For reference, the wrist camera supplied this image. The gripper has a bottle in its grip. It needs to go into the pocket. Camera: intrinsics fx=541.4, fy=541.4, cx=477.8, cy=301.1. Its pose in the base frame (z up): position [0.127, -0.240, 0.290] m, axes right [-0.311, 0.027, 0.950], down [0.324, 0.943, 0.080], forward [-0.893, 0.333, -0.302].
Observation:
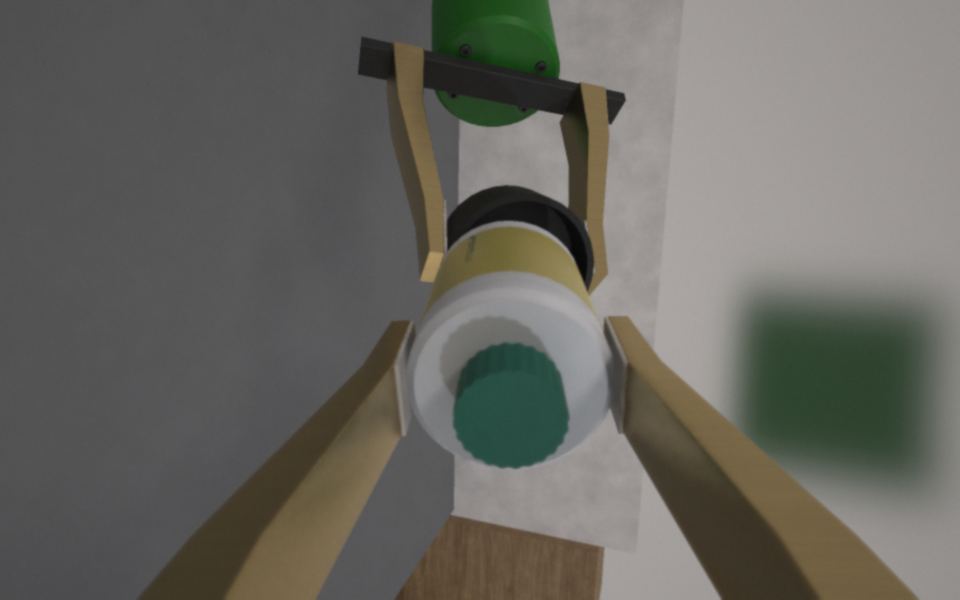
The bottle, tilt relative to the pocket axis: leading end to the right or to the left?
right
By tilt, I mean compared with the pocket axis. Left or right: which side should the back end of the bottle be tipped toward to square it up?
Right
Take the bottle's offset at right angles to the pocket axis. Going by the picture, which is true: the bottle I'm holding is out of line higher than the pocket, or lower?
lower
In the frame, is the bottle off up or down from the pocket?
down
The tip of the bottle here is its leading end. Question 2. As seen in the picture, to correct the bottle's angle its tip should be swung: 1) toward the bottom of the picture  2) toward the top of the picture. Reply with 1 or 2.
1
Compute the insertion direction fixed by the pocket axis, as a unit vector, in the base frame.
[-0.87, 0.00, -0.50]
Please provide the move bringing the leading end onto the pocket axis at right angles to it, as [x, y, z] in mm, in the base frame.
[-3.5, -3.2, 6.0]
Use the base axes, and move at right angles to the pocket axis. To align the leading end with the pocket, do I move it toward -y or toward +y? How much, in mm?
-y, 3.2 mm
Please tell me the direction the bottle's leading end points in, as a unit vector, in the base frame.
[-0.96, -0.05, -0.27]
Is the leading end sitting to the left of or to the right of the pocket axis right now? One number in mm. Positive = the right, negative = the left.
-6.8
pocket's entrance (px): (521, 271)
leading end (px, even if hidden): (507, 289)
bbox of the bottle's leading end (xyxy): [442, 225, 573, 348]
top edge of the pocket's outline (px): (523, 201)
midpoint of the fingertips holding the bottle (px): (509, 350)
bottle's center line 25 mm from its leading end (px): (508, 321)
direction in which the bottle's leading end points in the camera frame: [0.04, -0.38, 0.92]
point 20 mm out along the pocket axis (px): (539, 289)
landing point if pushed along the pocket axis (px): (501, 282)
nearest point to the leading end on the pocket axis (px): (528, 278)
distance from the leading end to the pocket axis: 7.6 mm
